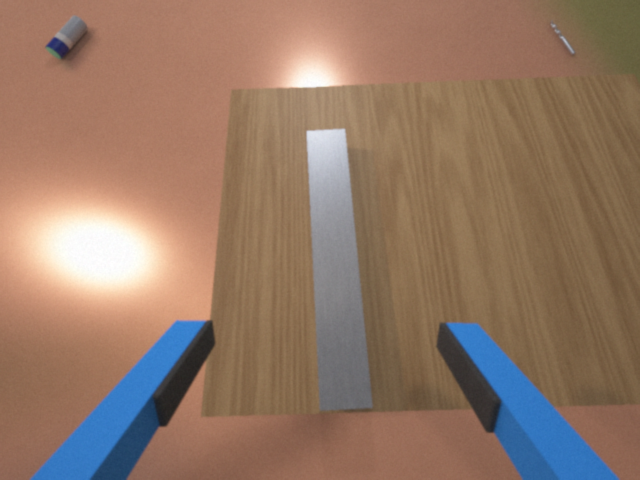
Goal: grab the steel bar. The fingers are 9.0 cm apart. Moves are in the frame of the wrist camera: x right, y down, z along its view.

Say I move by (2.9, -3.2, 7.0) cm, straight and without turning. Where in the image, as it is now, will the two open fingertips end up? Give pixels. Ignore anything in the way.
(299, 247) and (435, 248)

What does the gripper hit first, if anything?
Nothing

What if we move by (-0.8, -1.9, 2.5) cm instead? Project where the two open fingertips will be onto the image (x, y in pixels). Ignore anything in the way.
(217, 276) and (398, 277)

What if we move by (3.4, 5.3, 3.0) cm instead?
(303, 414) and (479, 417)
